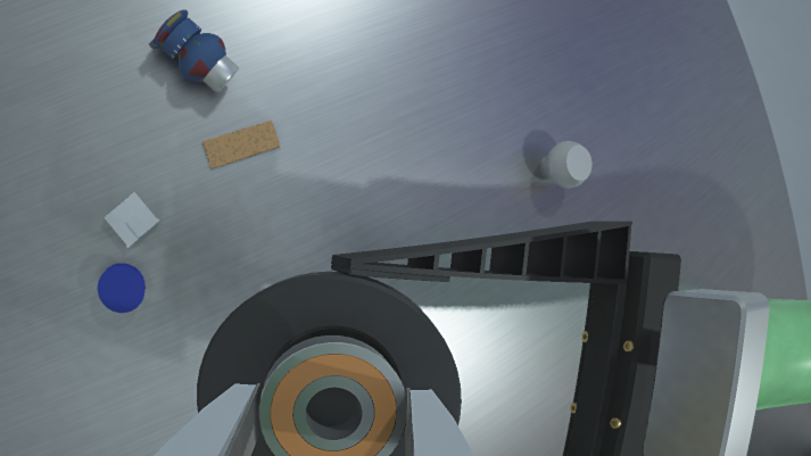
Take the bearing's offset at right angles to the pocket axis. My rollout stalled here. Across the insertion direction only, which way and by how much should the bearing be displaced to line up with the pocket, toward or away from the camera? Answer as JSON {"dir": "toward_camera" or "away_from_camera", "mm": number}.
{"dir": "away_from_camera", "mm": 1.0}
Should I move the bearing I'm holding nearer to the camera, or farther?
I should move it farther.
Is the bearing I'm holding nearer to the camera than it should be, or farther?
It's nearer than it should be.
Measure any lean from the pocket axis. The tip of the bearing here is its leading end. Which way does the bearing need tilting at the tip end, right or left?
Right
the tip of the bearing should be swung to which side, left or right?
right
